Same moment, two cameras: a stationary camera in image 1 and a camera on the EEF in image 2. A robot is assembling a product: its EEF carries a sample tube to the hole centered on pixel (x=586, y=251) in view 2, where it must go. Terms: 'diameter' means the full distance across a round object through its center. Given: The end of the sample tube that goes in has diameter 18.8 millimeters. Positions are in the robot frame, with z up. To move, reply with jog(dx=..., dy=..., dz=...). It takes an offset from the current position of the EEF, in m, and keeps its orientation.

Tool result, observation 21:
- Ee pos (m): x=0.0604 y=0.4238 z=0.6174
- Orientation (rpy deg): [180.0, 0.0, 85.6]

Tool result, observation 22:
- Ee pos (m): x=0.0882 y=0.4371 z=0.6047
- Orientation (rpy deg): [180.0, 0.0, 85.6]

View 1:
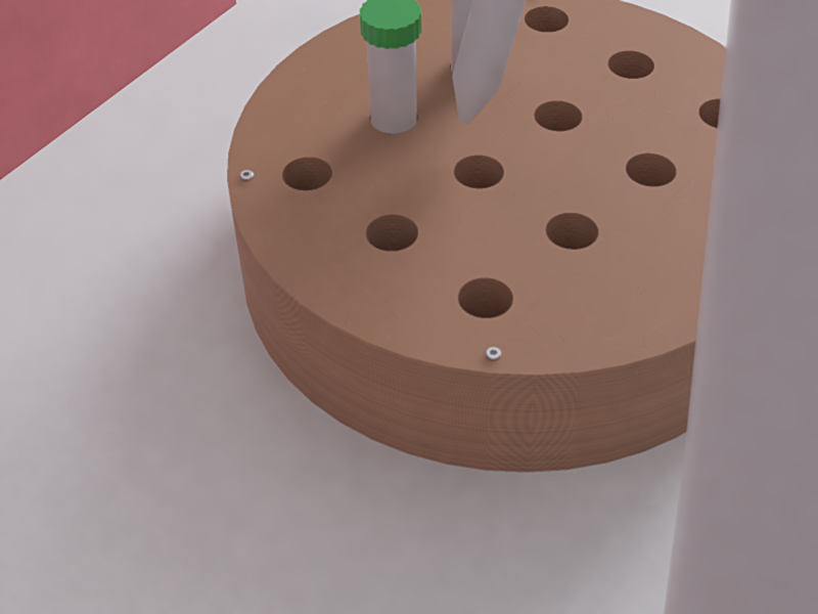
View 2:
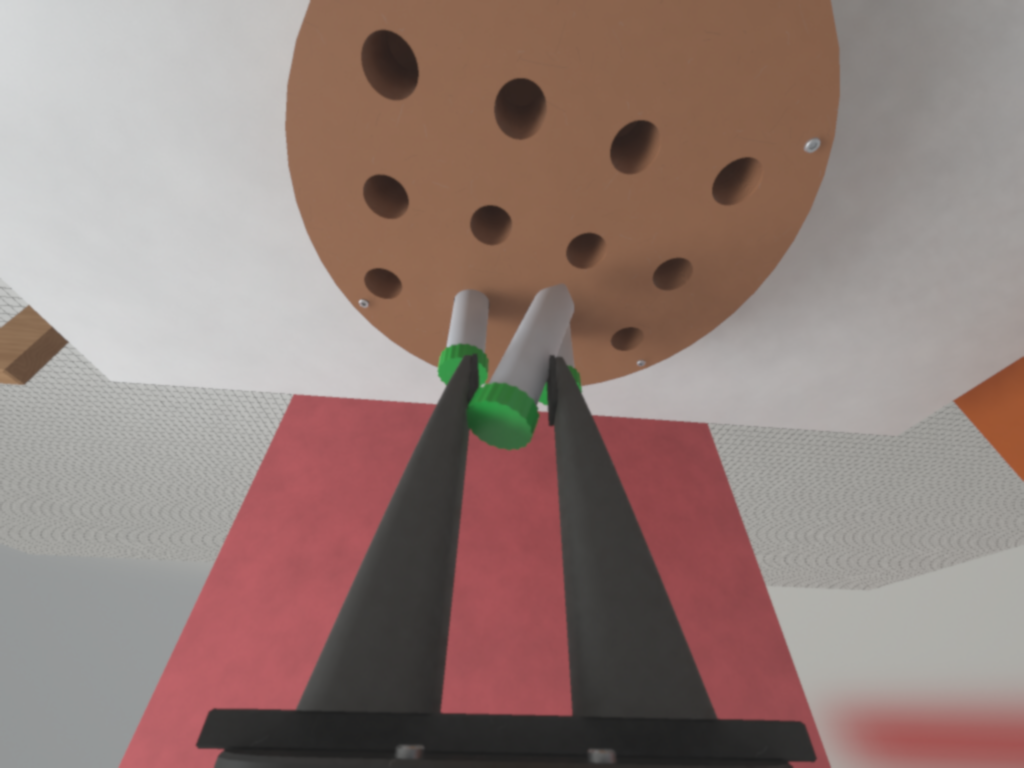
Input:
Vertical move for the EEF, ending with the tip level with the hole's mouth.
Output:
jog(dx=0.0000, dy=0.0000, dz=-0.0123)
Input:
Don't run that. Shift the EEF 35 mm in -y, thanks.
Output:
jog(dx=0.0000, dy=-0.0350, dz=0.0000)
